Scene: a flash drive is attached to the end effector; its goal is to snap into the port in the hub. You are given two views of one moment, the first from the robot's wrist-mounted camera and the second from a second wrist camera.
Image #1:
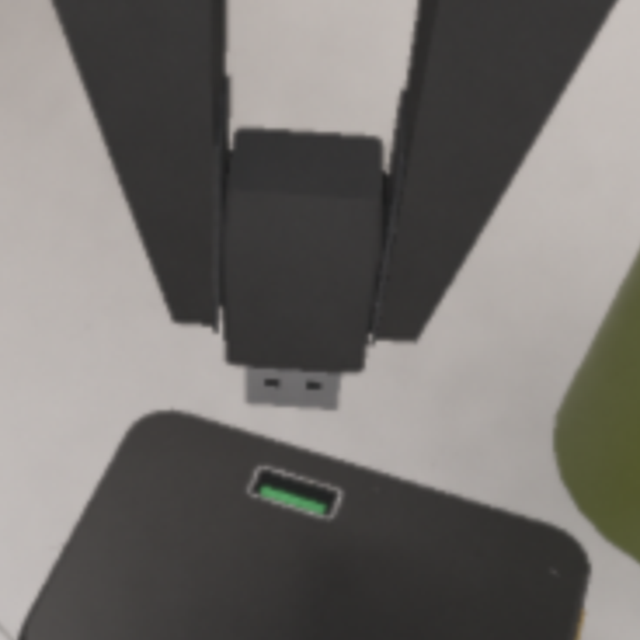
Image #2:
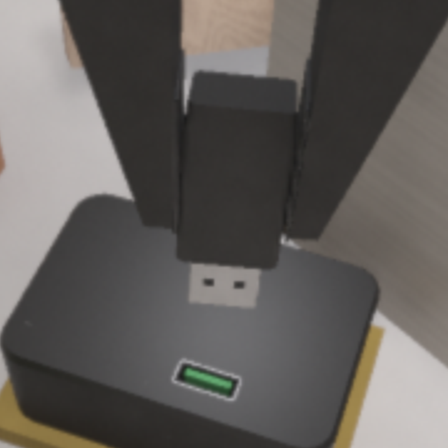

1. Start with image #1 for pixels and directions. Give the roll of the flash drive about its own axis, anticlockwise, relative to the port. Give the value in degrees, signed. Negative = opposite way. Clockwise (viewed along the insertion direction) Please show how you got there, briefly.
Across its bottom, its midline runs from (246, 390) to (338, 397)
Matched to the port, that would run from (249, 380) to (336, 407)
So it's rolled about 15° anticlockwise
So: 15
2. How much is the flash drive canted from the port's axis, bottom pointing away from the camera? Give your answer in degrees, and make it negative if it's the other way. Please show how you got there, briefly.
If it were straight, the flash drive would be seen about 40° from end-on
It's seen about 33° from end-on
Its top leans 40 - 33 = 7° nearer to the camera, so its bottom points further from the camera
So: 7
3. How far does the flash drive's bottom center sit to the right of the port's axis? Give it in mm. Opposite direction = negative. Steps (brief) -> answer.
Bottom at (292, 393), port at (295, 492)
Gap along the axis ≈ 25.2 mm
Pushed straight in, it lands at (281, 504)
Its miss has a component of 12.0 px to the left
Scale that way ≈ 6.81 px/mm
Offset = 12.0 / 6.81 = 1.8 mm
So: -1.8
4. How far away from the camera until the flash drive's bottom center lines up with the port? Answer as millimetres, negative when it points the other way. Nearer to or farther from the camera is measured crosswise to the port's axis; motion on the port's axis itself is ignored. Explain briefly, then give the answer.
Image #1: bottom at (292, 393), port at (295, 492)
Image #2: bottom at (222, 296), port at (207, 380)
Let g be the gap along the axis, d the offset away from image #1's camera, and s the offset to the right in image #1
s ≈ -1.8 mm
In image #1 it looks 12.7 mm out along the axis: 0.58 g + 0.81 d + 0.01 s = 12.7
In image #2 it looks 15.0 mm out along the axis: 0.51 g - 0.86 d + 0.05 s = 15.0
Solving: g = 25.4 mm, d = -2.5 mm
So: 2.5
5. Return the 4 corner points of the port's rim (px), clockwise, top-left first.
(260, 467), (340, 492), (330, 517), (249, 492)
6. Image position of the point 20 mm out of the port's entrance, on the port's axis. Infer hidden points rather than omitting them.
(304, 406)
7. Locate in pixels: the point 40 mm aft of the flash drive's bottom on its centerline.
(305, 182)
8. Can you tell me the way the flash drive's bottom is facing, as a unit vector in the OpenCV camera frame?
[-0.03, 0.50, 0.87]
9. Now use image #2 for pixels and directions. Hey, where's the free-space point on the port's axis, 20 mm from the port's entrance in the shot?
(210, 323)
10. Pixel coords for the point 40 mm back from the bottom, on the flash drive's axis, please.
(242, 108)
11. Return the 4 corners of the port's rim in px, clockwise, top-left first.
(182, 361), (240, 379), (232, 399), (173, 380)
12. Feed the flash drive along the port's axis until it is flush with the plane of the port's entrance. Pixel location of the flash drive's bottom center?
(217, 370)
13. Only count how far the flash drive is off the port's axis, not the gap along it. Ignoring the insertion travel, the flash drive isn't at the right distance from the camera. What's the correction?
Bring it closer to the camera.
